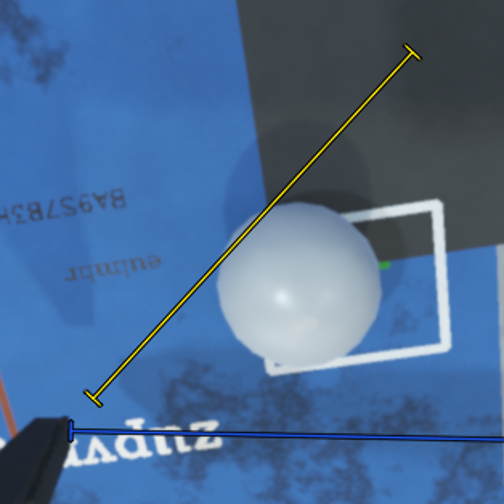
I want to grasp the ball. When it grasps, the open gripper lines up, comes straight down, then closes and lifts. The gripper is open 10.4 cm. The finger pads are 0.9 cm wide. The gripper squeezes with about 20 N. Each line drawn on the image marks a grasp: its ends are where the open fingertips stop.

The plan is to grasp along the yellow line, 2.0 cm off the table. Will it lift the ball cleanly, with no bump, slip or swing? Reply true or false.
false
